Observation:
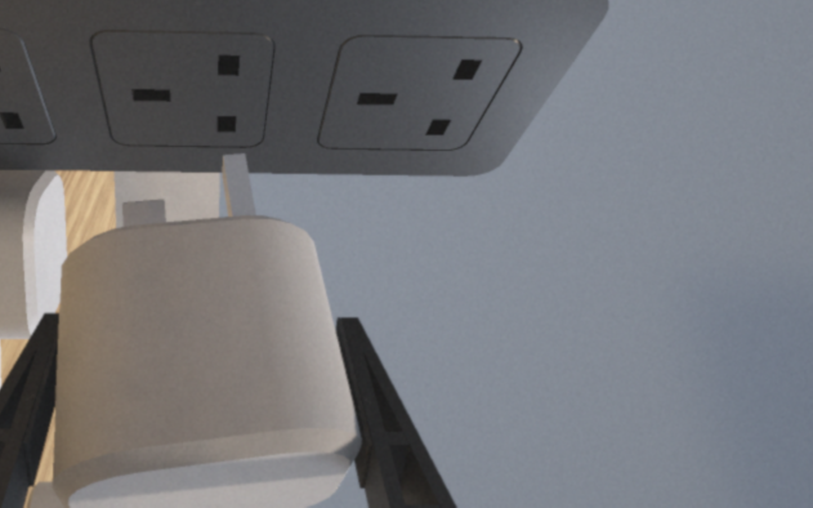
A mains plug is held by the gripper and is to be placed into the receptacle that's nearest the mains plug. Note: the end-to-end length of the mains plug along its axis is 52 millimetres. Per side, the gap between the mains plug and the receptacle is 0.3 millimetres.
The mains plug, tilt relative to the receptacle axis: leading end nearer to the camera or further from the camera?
Further
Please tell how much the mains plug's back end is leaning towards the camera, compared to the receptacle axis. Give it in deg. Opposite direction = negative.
8
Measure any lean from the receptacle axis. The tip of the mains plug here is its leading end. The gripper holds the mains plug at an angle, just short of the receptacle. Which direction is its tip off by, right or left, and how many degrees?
Left, 7 degrees
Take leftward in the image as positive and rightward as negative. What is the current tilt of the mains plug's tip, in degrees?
7°
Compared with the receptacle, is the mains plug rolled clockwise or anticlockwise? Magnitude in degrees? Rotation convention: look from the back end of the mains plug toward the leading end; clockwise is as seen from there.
Clockwise, 1 deg
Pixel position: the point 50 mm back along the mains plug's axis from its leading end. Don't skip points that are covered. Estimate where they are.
[210, 481]
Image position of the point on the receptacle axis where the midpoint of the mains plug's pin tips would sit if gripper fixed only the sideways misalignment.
[179, 211]
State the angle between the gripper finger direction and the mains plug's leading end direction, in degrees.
24 deg
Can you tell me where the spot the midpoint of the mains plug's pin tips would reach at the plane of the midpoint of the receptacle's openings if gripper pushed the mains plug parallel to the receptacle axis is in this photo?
[188, 85]
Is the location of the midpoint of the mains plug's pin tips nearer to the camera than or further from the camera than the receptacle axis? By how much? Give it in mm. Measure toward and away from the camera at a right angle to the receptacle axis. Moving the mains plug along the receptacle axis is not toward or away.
Nearer, 4 mm
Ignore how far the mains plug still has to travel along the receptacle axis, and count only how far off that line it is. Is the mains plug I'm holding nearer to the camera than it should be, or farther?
It's nearer than it should be.
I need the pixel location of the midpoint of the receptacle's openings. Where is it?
[185, 95]
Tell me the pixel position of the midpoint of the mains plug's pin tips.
[182, 201]
